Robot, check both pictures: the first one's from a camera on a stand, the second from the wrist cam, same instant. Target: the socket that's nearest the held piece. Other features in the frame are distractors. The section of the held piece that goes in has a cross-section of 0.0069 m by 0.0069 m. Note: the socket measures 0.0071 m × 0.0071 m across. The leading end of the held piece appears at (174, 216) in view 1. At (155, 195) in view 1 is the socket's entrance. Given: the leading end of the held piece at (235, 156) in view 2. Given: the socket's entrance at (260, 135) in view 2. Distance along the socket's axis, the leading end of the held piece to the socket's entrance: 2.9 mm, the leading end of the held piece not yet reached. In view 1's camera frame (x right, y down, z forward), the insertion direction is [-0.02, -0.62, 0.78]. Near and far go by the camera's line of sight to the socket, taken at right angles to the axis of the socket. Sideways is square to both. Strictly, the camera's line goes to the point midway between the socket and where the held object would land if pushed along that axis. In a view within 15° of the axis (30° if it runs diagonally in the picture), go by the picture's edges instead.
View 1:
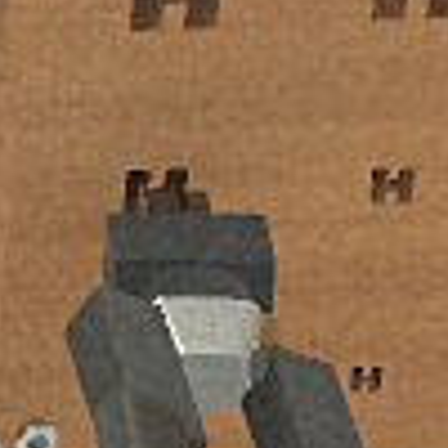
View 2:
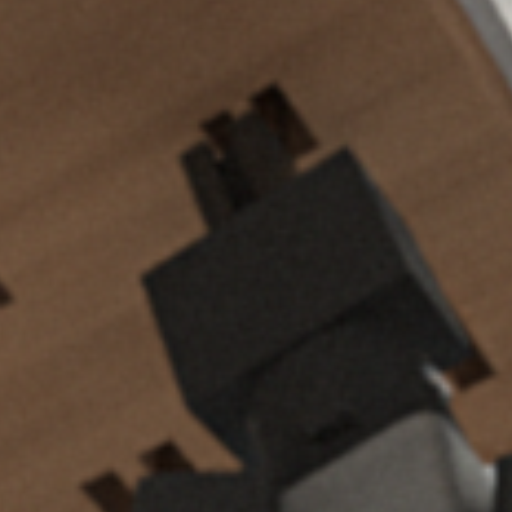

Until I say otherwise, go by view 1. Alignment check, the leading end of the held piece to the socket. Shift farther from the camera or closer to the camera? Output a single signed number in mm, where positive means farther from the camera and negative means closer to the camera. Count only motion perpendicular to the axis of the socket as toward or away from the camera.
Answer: -1.6

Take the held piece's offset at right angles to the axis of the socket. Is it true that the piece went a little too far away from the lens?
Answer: Yes

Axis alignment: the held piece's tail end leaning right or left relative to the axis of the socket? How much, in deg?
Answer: left, 2.6°

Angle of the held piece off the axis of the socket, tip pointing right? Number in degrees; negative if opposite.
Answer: 2.6

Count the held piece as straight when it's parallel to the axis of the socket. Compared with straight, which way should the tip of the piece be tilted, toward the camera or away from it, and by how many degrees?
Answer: Toward the camera, 12.5°

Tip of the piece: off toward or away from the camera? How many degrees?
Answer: Away, 12.5°

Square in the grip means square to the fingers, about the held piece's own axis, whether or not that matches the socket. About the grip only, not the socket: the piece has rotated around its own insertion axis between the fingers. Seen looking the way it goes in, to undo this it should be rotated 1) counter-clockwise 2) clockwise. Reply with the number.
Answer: 2
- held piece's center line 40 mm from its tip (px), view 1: (202, 357)
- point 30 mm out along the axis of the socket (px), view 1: (202, 343)
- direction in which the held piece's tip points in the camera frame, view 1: [0.10, -0.46, 0.88]
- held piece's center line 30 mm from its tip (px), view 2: (353, 429)
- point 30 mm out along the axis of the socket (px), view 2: (294, 373)
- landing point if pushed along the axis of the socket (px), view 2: (233, 136)
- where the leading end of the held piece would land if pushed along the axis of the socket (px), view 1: (170, 202)
